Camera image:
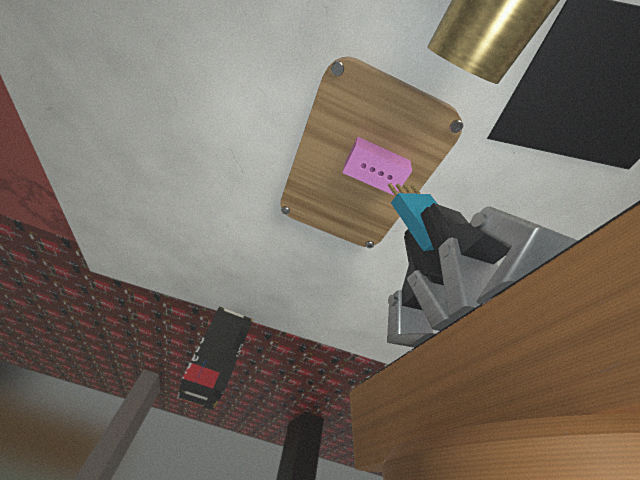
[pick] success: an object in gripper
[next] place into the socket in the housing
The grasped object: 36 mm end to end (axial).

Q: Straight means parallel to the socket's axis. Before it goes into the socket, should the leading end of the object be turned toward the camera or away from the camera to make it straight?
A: away

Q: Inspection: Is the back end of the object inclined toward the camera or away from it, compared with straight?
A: The back end is inclined 22° away from the camera.

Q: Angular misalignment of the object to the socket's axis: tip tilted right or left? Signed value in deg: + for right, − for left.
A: -27

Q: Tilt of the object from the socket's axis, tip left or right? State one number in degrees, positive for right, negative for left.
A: -27

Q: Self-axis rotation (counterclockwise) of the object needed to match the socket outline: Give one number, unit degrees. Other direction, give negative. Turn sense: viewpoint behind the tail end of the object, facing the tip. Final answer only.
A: 1
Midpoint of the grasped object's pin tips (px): [401, 185]
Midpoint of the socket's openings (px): [376, 172]
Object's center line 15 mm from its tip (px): [418, 208]
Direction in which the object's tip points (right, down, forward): [-0.36, -0.79, 0.50]
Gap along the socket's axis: 13 mm
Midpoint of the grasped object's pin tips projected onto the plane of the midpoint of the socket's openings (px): [400, 171]
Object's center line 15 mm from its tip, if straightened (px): [402, 202]
